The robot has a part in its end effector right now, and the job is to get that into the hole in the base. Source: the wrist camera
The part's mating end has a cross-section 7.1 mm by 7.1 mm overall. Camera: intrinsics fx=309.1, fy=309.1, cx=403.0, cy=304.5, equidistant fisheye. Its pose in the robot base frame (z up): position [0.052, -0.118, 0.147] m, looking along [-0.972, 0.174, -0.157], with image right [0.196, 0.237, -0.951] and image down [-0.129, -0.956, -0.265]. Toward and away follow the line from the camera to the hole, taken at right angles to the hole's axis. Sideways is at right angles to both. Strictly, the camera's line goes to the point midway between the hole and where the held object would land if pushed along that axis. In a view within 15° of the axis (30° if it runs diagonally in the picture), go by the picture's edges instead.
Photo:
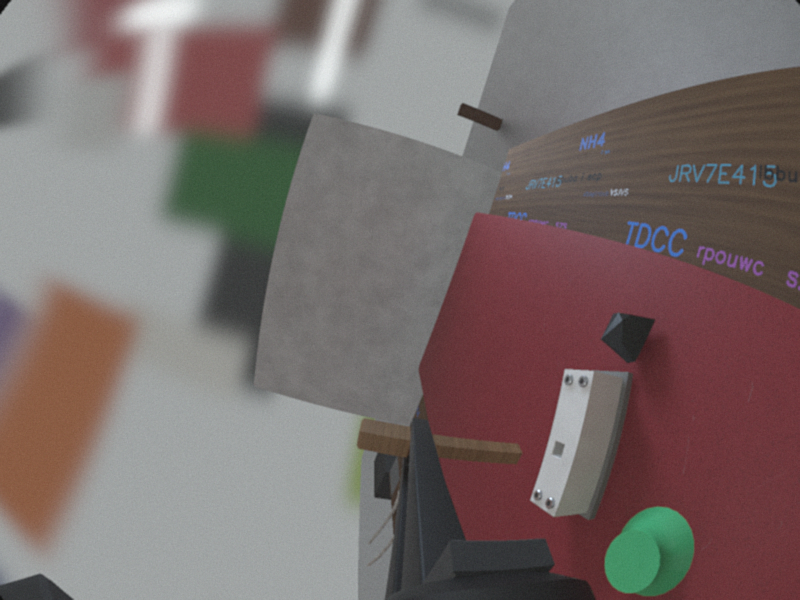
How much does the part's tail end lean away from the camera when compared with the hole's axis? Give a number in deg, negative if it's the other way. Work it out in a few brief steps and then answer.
If it were straight, the part would be seen about 55° from end-on
It's seen about 63° from end-on
Its tail end leans 63 - 55 = 8° away from the camera, so its tip points towards the camera
=> 8
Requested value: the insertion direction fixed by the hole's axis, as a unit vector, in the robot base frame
[0.00, 0.00, -1.00]
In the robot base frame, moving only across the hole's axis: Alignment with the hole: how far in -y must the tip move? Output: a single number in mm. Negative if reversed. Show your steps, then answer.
Move down in the image ≈ -3.4 mm, along [0.24, -0.97, 0.00]
Move away from the camera ≈ -0.7 mm, along [-0.97, -0.24, 0.00]
y: -3.4 × -0.97 + -0.7 × -0.24 = 3.5 mm
=> -3.5
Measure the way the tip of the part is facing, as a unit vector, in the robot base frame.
[0.14, 0.05, -0.99]
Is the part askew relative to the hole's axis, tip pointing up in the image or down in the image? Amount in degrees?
Up, 1 deg
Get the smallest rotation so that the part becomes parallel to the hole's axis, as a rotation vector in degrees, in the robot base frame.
[-3, 8, 0]
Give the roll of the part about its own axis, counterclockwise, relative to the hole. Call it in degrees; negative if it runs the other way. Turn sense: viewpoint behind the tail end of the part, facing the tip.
-24
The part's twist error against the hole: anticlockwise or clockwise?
The twist error is clockwise.
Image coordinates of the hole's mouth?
(558, 449)
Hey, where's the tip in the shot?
(517, 454)
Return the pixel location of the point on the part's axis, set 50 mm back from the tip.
(413, 442)
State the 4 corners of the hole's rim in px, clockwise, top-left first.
(555, 441), (564, 444), (560, 458), (551, 454)
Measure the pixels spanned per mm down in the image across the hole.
1.9
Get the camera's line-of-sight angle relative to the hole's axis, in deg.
48 deg
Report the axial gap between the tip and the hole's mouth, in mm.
25.3 mm
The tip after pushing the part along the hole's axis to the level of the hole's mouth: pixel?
(556, 456)
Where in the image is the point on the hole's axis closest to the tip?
(519, 447)
